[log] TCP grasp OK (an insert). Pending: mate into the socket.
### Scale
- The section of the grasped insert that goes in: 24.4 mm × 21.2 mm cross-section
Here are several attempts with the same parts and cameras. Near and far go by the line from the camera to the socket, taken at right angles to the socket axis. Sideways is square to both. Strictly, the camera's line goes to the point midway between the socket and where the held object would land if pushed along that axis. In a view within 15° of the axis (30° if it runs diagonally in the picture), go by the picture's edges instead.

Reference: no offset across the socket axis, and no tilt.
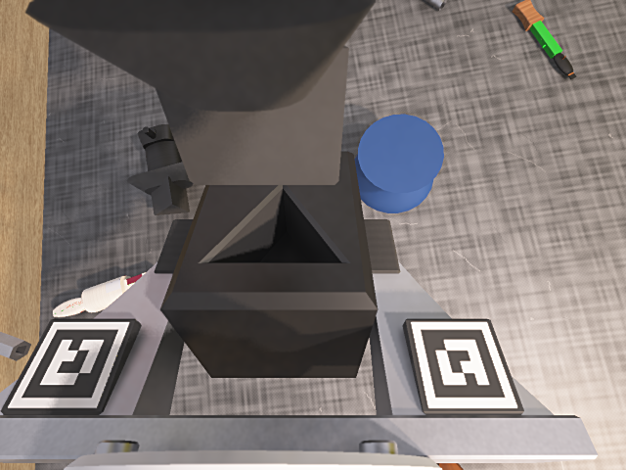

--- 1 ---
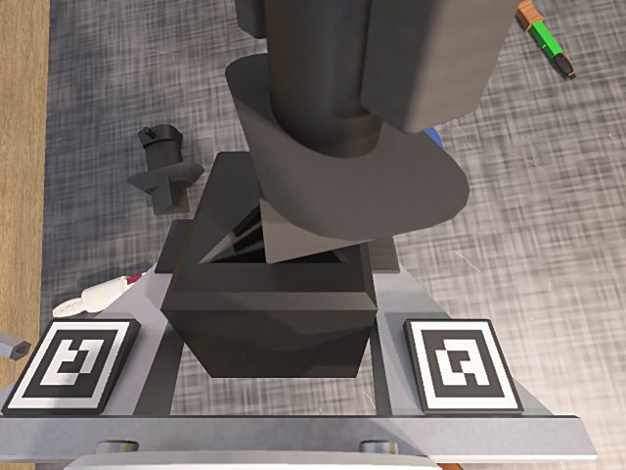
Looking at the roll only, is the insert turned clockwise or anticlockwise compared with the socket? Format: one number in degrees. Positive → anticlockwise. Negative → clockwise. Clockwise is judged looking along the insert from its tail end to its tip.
18

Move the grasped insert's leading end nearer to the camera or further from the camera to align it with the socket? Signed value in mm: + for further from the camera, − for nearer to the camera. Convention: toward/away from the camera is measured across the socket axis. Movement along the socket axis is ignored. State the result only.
0.8
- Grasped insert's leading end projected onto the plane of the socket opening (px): (313, 231)

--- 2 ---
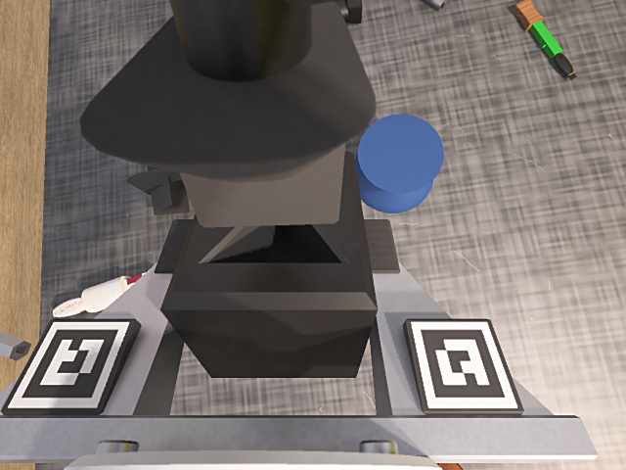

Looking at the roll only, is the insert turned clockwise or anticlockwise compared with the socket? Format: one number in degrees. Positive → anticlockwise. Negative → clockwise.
3

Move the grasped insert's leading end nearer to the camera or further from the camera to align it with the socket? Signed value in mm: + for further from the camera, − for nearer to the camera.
2.3
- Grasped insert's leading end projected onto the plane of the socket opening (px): (277, 238)

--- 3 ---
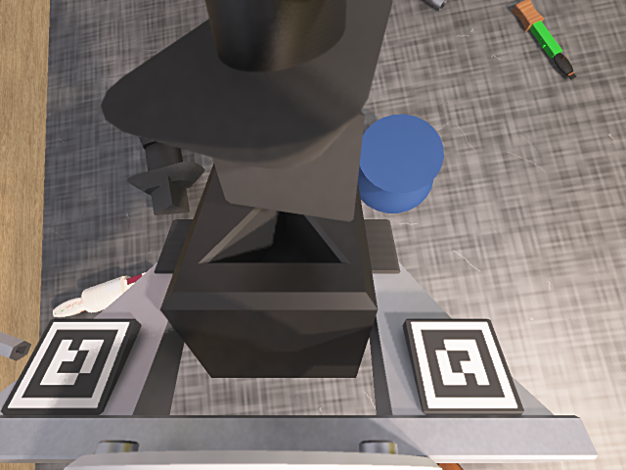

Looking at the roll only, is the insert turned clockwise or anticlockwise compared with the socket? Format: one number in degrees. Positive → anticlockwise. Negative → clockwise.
-13

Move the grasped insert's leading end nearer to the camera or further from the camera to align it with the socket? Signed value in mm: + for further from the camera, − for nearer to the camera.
-0.3
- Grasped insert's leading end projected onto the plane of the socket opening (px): (299, 228)

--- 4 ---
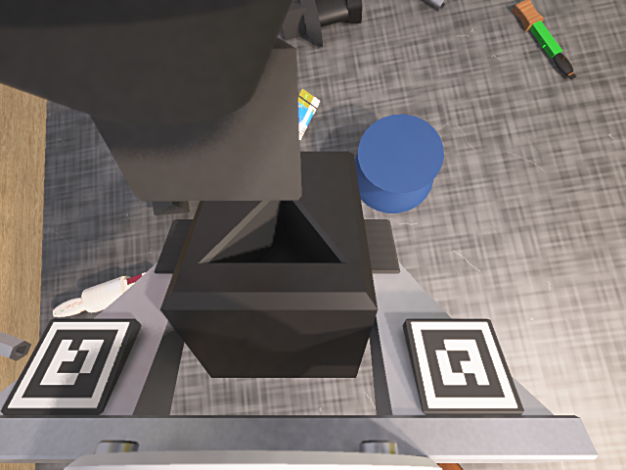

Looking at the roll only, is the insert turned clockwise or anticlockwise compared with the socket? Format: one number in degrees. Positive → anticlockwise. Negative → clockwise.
1

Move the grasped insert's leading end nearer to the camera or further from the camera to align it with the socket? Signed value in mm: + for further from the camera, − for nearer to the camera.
4.2
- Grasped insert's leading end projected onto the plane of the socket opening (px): (247, 250)

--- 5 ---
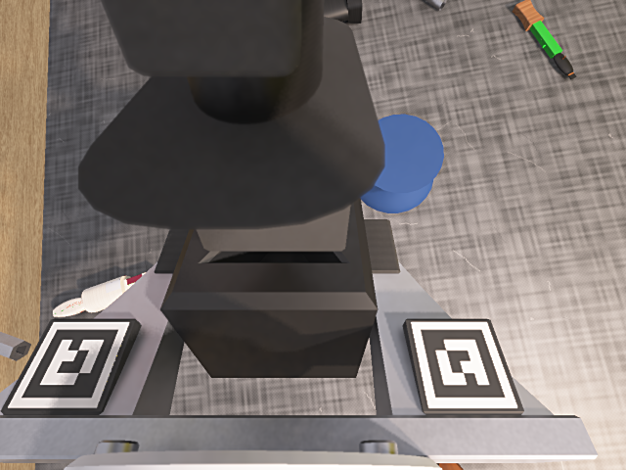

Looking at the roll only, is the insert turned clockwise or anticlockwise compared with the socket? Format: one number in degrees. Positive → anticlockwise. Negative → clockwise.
0

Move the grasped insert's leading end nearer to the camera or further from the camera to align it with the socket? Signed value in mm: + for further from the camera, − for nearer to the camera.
6.6
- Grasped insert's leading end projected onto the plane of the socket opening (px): (281, 253)

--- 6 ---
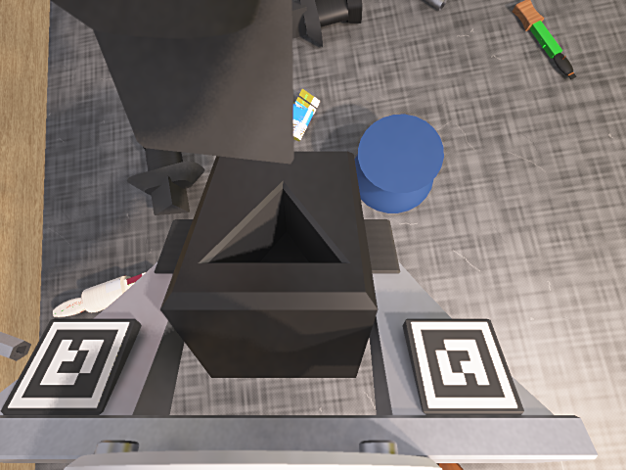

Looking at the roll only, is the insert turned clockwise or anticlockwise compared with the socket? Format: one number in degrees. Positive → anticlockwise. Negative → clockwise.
-9
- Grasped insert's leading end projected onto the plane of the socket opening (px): (252, 232)

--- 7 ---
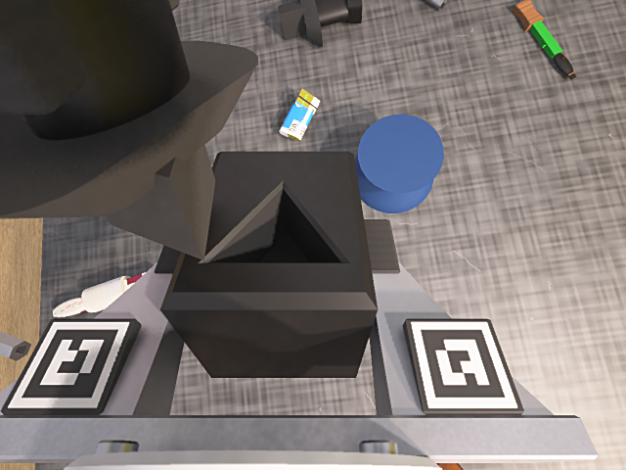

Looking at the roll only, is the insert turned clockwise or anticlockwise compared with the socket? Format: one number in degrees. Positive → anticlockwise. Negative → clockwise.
-23

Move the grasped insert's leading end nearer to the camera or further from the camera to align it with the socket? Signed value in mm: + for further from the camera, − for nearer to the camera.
-8.1
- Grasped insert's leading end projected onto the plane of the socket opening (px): (183, 230)
